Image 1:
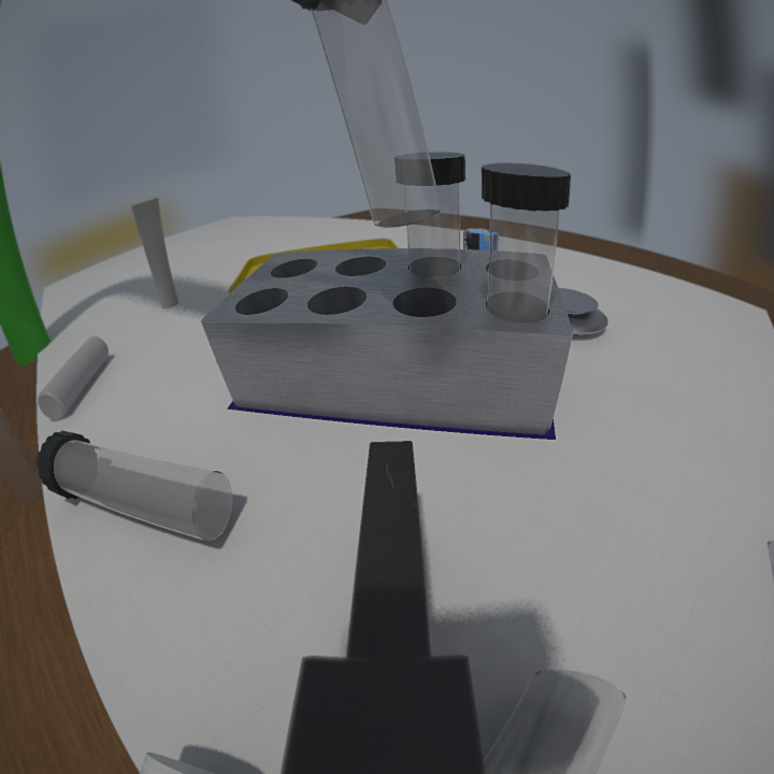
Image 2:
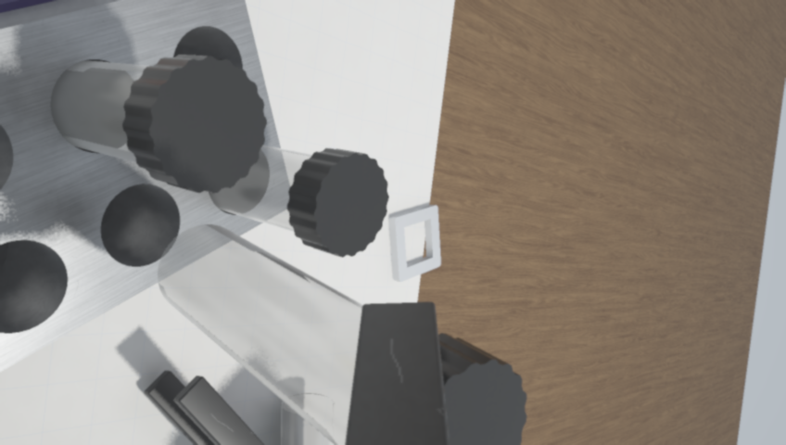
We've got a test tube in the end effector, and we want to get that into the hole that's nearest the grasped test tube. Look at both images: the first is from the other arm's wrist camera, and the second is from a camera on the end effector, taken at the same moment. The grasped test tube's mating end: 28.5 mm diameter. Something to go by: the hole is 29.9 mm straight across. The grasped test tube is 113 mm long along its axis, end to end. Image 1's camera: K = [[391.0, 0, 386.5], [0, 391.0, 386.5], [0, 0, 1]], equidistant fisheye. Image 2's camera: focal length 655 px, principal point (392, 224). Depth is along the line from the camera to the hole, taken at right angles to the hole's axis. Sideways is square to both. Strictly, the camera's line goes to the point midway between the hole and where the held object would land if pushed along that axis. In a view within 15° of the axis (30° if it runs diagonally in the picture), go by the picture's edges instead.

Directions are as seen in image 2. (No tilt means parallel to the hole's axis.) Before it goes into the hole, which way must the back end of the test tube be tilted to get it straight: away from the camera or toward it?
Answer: The back end must be tilted 6.9° away from the camera.
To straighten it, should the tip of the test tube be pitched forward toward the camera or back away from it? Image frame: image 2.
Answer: The tip should be pitched forward toward the camera.
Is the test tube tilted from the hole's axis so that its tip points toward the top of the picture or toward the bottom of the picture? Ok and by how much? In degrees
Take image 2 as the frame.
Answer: up, 6.2°
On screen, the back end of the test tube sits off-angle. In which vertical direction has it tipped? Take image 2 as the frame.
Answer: Down
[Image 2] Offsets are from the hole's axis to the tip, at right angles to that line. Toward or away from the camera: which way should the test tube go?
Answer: Away from the camera
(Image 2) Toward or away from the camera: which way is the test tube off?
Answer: Toward the camera
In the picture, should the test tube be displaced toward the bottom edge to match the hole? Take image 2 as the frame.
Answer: No
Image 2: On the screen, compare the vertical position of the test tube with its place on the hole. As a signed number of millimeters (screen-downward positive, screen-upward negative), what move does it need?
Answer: -5.7 mm
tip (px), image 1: (407, 217)
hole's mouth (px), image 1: (424, 301)
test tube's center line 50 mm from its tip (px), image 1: (377, 102)
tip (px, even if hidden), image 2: (201, 267)
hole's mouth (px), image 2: (142, 225)
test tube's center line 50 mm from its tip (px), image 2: (286, 326)
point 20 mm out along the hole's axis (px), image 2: (173, 237)
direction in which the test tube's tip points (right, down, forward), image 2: [-0.64, -0.25, 0.73]
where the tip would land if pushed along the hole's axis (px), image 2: (133, 240)
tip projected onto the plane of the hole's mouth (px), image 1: (413, 304)
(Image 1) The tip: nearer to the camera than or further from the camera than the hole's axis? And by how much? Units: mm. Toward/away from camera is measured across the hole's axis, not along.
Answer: nearer, 2.6 mm
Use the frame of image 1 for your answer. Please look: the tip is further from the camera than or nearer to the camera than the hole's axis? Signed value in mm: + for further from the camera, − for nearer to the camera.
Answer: -2.6
